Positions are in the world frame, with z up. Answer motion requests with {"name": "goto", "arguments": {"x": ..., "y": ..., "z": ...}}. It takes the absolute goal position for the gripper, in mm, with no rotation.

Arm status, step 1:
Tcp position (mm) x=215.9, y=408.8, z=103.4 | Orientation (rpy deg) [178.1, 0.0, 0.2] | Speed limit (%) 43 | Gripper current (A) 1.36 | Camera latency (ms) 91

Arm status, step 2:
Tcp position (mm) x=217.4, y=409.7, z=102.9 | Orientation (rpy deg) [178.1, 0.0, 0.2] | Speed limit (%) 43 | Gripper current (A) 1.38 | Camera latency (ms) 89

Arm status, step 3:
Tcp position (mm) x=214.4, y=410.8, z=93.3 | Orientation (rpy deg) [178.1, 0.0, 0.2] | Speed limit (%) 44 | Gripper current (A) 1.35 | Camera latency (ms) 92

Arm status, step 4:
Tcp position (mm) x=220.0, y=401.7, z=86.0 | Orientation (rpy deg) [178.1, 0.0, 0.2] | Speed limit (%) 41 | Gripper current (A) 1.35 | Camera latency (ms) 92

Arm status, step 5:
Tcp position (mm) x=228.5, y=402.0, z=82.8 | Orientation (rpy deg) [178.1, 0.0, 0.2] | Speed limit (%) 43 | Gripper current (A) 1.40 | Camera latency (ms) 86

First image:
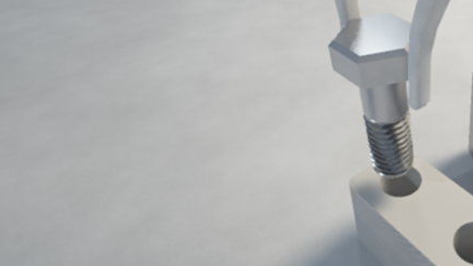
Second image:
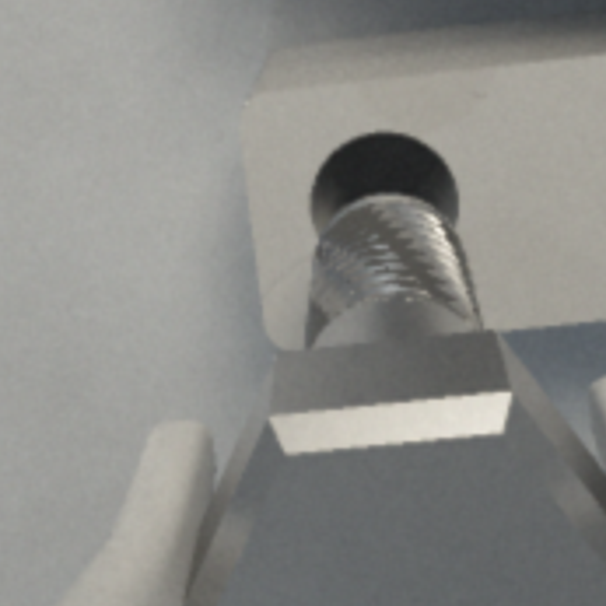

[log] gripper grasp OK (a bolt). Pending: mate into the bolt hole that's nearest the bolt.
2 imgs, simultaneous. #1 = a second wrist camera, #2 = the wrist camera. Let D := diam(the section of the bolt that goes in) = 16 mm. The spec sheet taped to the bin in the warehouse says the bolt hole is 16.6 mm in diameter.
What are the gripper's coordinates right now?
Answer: x=228.5, y=402.0, z=82.8
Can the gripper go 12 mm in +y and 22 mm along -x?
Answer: {"name": "goto", "arguments": {"x": 206.5, "y": 414.0, "z": 82.8}}
